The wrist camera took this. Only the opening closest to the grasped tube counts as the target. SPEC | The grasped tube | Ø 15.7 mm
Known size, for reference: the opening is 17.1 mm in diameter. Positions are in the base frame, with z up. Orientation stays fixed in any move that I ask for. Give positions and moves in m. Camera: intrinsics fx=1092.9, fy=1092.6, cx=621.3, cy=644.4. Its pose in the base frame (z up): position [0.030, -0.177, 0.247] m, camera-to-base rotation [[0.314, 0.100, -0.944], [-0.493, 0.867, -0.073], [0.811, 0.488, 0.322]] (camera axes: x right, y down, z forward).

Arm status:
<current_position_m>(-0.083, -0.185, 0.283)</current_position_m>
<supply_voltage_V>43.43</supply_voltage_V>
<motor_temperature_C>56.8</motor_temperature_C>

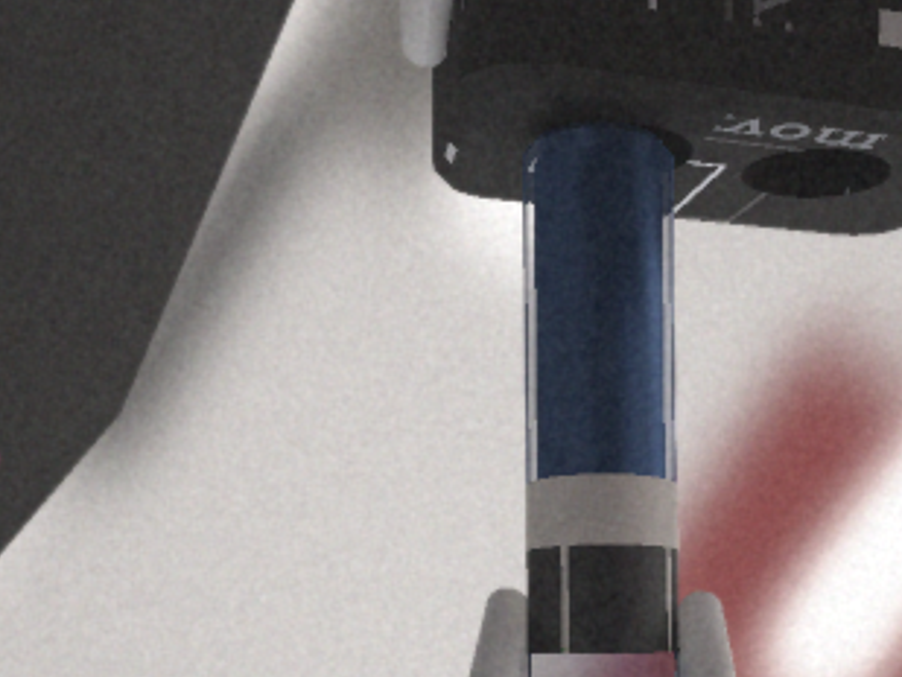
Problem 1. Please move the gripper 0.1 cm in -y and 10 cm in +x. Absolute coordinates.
(0.017, -0.186, 0.283)
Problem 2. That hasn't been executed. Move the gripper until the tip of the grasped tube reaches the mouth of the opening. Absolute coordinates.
(-0.088, -0.189, 0.285)
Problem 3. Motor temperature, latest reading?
56.8 C
